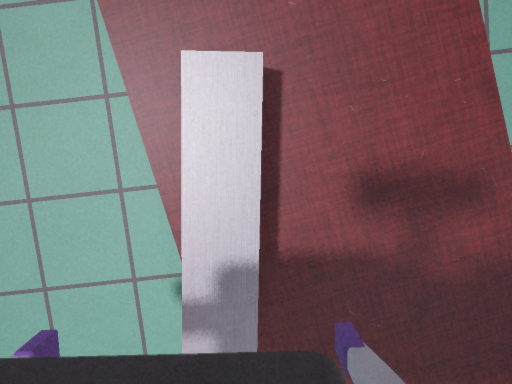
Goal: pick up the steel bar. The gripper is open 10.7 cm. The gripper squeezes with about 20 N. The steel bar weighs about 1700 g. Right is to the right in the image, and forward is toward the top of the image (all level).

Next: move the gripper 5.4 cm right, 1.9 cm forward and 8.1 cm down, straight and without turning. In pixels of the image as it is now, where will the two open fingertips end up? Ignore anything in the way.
(217, 243) and (395, 239)

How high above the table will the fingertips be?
0.6 cm

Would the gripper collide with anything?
Yes

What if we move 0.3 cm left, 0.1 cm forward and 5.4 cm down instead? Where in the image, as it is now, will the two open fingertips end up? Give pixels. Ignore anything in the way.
(106, 289) and (307, 284)

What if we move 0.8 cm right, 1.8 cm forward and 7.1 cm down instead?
(136, 250) and (322, 245)
